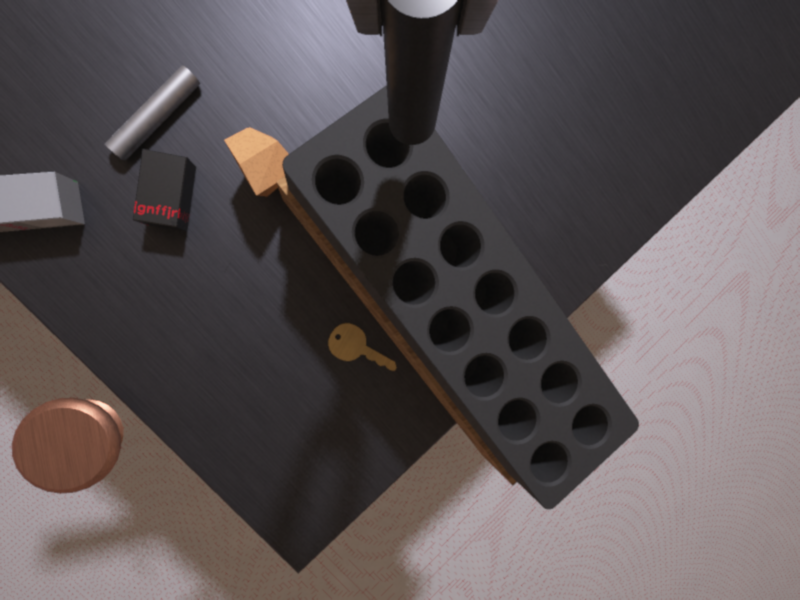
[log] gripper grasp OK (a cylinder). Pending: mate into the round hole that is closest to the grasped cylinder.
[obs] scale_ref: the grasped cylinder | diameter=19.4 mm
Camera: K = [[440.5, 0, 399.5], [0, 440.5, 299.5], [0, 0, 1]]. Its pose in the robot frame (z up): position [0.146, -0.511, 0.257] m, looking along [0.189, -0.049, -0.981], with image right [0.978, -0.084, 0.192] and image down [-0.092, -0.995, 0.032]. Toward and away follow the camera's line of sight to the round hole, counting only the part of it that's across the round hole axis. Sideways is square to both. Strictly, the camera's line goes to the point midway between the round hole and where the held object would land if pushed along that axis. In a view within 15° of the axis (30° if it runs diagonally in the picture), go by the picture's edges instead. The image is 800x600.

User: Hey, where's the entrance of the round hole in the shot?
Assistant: (388, 144)
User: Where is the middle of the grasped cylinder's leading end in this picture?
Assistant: (412, 121)
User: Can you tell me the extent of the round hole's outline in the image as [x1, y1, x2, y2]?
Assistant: [365, 121, 410, 167]
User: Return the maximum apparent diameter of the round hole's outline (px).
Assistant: 47
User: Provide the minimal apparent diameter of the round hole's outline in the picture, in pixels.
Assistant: 43
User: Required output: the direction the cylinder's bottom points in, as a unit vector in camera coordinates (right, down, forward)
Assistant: [0.00, 0.00, 1.00]
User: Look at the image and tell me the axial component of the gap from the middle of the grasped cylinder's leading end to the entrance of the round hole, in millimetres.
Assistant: 31.6
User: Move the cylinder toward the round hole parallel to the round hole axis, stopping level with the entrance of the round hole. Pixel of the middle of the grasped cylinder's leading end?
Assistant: (397, 145)
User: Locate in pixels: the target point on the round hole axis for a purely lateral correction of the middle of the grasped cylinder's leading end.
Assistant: (401, 120)
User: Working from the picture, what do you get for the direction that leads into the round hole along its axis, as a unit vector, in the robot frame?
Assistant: [0.00, 0.00, -1.00]
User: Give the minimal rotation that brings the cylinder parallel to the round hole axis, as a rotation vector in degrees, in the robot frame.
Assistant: [3, 11, 0]
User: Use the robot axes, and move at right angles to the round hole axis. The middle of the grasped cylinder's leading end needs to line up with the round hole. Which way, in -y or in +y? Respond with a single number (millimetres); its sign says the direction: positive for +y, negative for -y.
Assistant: 0.6
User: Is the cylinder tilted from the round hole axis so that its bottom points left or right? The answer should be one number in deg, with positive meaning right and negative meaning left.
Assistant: 11
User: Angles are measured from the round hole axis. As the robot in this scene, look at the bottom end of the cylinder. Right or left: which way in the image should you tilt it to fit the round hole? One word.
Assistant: left
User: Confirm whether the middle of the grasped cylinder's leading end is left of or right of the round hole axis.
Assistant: Right
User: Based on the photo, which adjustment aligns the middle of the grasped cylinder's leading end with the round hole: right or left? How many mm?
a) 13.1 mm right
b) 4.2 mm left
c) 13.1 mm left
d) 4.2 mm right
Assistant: b
